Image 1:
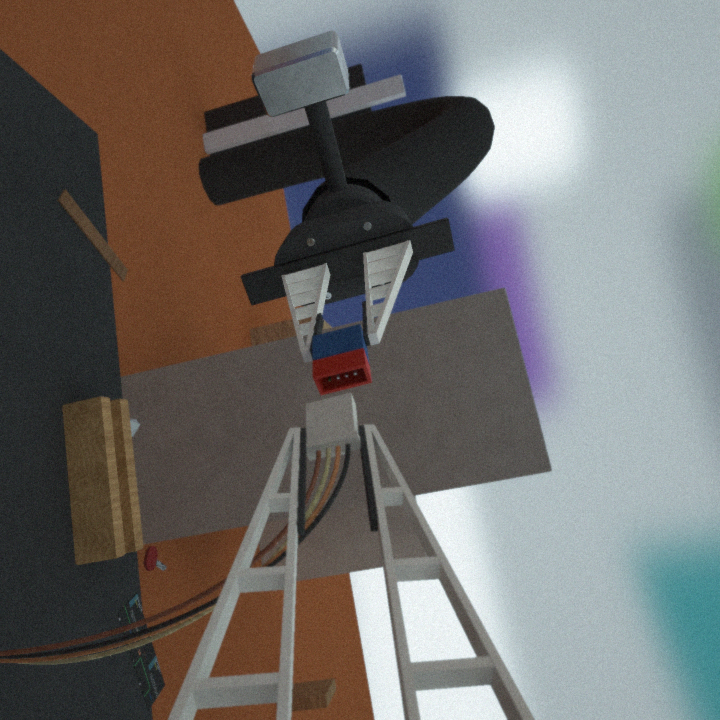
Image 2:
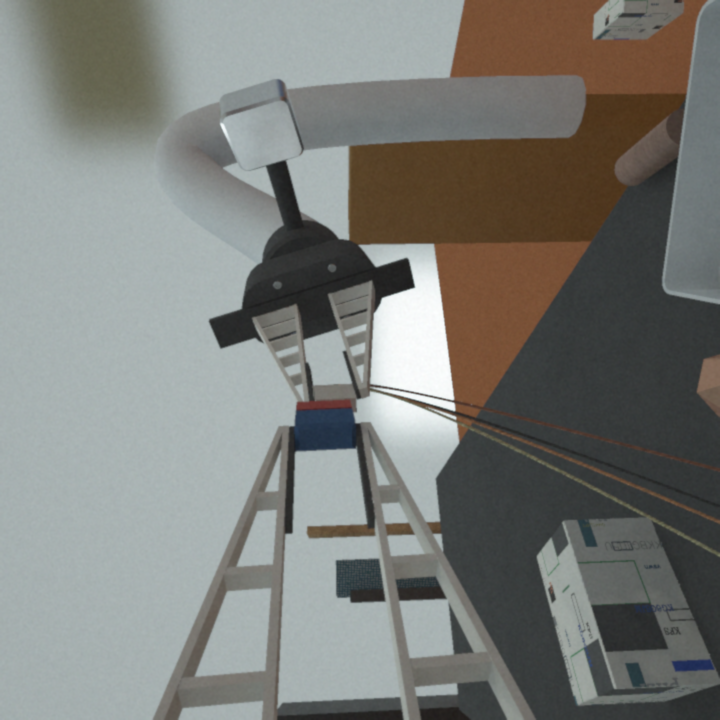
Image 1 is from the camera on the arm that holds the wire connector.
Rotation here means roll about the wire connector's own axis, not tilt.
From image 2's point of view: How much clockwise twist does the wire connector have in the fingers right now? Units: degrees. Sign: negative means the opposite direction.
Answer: 16
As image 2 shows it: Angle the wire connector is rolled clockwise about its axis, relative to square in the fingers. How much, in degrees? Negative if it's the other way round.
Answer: 16
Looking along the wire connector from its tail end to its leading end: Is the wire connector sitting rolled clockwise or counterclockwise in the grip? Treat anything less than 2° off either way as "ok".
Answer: Counterclockwise
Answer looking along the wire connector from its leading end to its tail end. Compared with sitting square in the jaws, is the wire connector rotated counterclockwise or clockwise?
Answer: Clockwise
